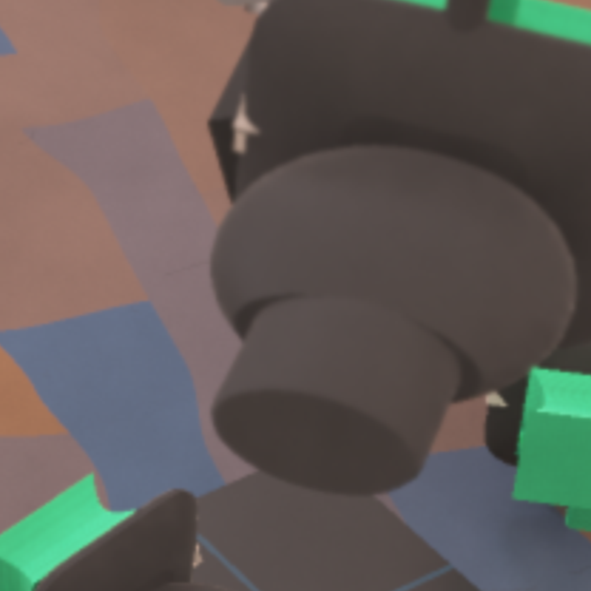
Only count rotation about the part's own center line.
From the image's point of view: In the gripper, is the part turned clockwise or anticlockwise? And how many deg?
clockwise, 20 degrees
